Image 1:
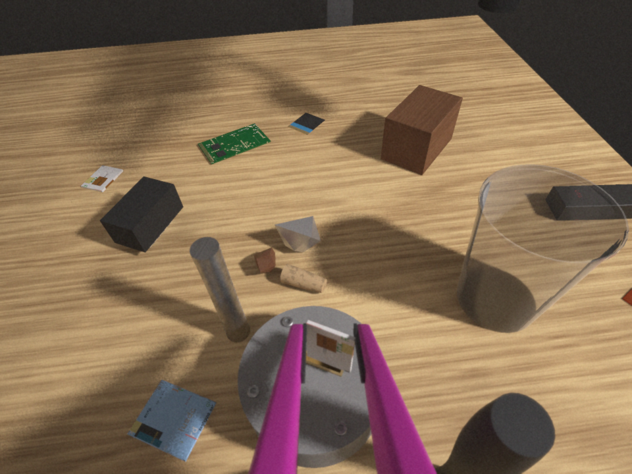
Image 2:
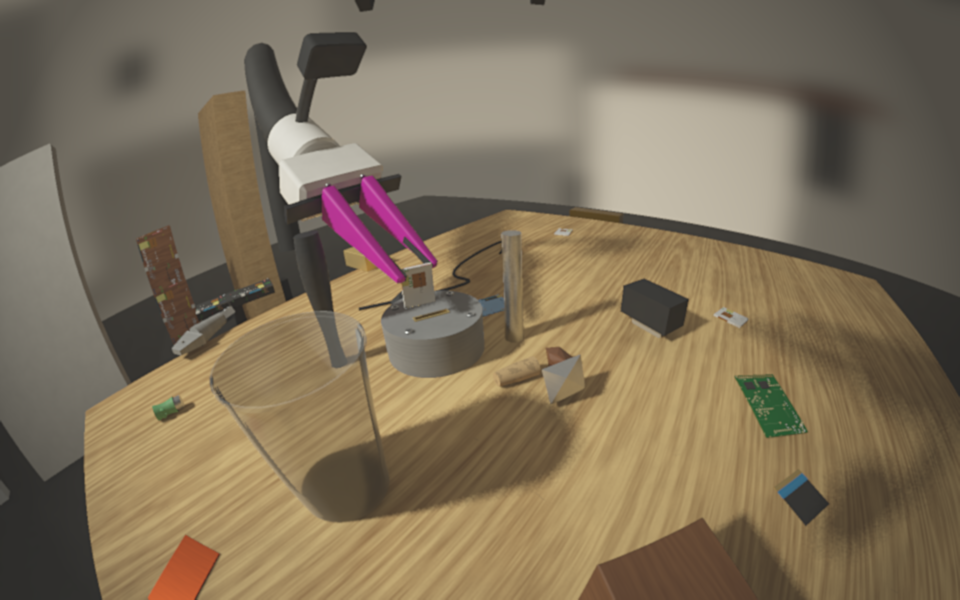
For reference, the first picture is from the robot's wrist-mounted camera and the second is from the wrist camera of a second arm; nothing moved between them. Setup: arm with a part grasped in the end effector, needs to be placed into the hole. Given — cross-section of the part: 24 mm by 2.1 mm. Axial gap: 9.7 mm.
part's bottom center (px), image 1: (328,362)
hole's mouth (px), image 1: (319,361)
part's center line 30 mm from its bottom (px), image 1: (330,332)
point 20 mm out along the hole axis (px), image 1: (318,345)
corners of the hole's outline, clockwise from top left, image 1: (299,349), (342,366), (340,373), (296,356)
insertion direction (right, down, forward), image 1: [0.03, 0.65, 0.76]
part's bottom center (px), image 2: (420,304)
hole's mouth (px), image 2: (431,314)
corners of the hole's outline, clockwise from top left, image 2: (414,317), (445,309), (447,311), (415,319)
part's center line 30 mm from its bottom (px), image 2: (415,268)
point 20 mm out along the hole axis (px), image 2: (427,291)
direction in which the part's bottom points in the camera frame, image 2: [0.02, 0.86, 0.51]
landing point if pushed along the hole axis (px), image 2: (421,315)
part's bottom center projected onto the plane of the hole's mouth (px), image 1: (329,370)

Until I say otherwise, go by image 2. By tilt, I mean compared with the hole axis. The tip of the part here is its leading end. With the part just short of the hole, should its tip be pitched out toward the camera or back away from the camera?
Out toward the camera

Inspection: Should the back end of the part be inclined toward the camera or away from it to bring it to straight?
The back end should be inclined 5.0° away from the camera.

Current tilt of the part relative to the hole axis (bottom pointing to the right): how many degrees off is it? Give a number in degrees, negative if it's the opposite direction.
-1.2

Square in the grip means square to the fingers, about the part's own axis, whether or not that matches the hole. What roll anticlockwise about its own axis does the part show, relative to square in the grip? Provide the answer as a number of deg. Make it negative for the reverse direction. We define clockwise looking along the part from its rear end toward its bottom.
-23.3

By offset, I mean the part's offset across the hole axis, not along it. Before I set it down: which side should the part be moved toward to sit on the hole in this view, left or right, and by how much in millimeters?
Right, 7.3 millimeters

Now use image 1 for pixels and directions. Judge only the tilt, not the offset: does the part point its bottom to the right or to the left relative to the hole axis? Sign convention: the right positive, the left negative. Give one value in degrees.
-2.1
